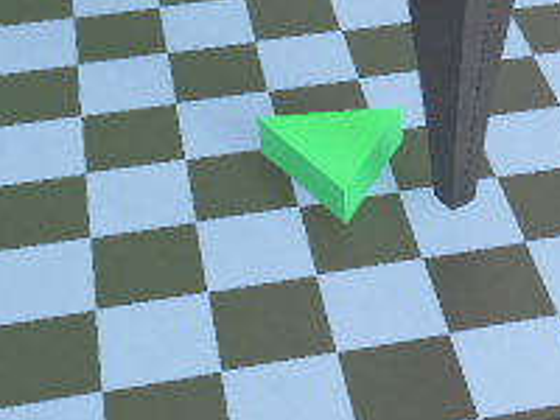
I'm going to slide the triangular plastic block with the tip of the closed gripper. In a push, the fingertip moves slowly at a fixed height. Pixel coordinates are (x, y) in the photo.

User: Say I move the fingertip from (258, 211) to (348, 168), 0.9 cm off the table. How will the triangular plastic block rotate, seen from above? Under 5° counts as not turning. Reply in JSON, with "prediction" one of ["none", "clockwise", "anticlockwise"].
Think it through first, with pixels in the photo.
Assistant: In the photo, it goes mostly right.
The center of mass is at (335, 153). Projected to the push's height, it's at (335, 148).
The push's line passes below the center of mass.
Pushing right, below the center of mass, turns it counterclockwise.
Answer: {"prediction": "anticlockwise"}
